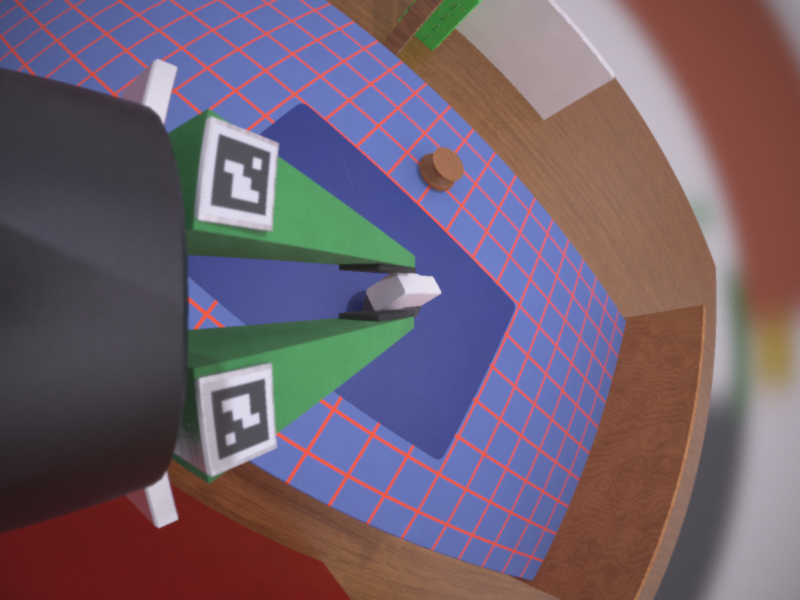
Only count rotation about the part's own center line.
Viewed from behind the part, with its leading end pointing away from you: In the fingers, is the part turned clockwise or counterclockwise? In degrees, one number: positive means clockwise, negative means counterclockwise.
-31
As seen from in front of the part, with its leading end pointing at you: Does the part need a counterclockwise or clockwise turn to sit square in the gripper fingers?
counterclockwise
